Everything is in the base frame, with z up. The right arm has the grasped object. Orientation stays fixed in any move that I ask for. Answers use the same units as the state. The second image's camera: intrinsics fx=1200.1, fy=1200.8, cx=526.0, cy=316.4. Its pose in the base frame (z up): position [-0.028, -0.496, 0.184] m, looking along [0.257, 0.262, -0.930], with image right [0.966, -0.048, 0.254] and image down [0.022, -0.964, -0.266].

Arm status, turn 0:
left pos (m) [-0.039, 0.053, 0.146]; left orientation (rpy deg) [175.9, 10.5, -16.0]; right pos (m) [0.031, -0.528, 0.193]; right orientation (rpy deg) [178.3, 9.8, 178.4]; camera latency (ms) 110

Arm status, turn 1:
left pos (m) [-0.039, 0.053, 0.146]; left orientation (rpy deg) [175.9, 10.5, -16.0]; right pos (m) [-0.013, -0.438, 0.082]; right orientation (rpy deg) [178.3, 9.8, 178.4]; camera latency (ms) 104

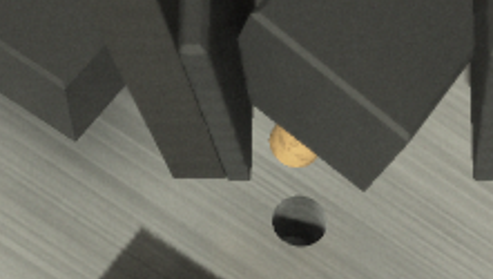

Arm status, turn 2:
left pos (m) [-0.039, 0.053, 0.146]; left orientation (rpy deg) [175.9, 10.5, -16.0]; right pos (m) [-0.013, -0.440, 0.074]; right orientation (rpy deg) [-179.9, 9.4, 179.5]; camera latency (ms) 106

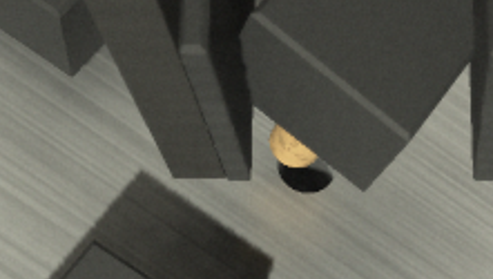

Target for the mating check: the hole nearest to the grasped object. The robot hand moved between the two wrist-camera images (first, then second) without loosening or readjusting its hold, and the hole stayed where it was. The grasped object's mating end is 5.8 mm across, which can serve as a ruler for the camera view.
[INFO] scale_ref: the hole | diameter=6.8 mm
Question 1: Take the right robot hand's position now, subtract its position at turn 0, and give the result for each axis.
[-0.044, 0.088, -0.119]

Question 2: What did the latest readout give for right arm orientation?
[-179.9, 9.4, 179.5]

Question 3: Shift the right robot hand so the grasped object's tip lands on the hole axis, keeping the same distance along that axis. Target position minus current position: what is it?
[0.002, -0.001, 0.000]
